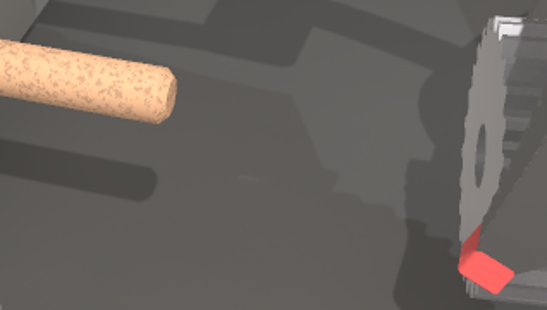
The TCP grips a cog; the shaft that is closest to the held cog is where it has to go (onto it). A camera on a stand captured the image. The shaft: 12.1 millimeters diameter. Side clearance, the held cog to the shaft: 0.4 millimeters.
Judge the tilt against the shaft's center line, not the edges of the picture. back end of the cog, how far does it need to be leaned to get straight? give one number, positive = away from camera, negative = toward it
-6.4°

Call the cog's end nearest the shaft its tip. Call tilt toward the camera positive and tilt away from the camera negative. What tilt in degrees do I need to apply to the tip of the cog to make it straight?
-6.4°

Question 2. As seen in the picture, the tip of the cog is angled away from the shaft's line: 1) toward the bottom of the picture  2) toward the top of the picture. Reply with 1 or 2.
1

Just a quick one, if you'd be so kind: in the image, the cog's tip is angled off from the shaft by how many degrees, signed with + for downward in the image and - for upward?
+5.0°

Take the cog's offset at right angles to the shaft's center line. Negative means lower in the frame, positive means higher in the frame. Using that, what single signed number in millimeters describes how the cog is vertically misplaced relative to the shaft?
-1 mm

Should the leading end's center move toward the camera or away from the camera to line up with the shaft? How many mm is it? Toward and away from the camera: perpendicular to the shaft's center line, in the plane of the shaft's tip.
1 mm away
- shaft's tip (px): [171, 97]
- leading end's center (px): [480, 156]
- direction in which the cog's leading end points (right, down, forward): [-0.98, -0.08, 0.17]
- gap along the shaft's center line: 63 mm
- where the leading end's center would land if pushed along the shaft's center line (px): [169, 100]
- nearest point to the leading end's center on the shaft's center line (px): [480, 152]
